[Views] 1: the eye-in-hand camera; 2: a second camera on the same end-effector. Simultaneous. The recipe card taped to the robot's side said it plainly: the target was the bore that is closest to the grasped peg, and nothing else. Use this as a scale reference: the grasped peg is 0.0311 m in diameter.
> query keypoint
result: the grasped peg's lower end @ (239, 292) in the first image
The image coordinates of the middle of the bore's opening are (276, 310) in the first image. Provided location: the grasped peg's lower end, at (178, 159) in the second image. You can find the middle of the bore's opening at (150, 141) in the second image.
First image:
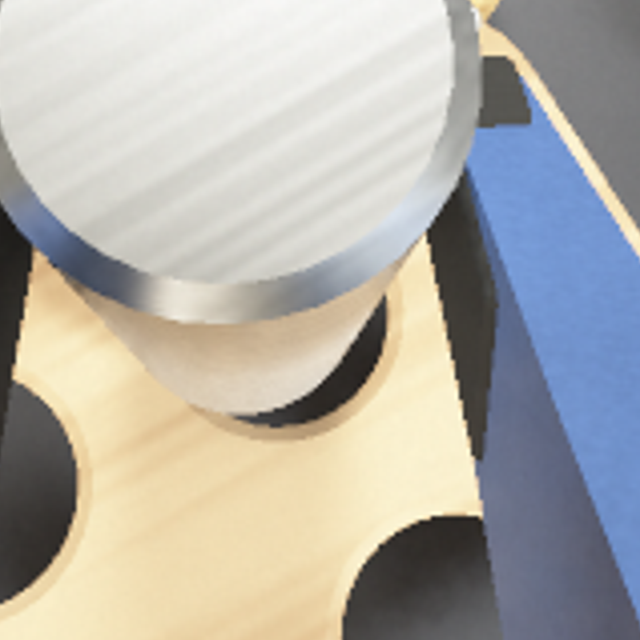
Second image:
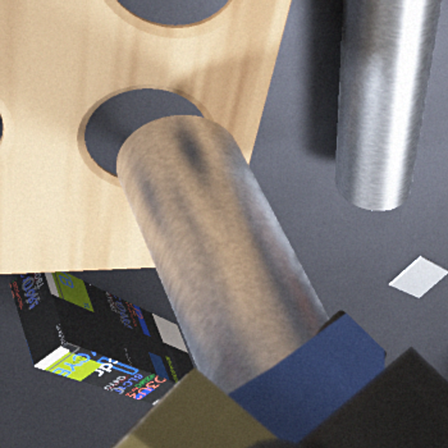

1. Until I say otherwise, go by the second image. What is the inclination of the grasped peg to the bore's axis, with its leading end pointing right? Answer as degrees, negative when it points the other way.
-1
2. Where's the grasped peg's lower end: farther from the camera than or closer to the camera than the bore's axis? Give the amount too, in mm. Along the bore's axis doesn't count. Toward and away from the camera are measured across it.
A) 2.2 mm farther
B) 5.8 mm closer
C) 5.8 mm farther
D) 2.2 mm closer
D
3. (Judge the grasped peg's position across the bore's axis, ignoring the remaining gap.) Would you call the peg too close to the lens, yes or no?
Yes
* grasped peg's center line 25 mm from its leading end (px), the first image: (237, 264)
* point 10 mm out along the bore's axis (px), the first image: (278, 301)
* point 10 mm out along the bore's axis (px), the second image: (161, 166)
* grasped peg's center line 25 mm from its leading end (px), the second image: (209, 225)
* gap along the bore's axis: 12.1 mm
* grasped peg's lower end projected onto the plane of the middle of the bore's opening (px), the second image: (165, 129)
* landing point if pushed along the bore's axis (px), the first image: (239, 303)
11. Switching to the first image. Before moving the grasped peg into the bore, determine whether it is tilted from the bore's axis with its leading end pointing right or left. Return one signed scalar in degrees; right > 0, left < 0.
1
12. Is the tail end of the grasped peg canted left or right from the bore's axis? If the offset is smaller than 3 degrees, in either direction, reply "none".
none
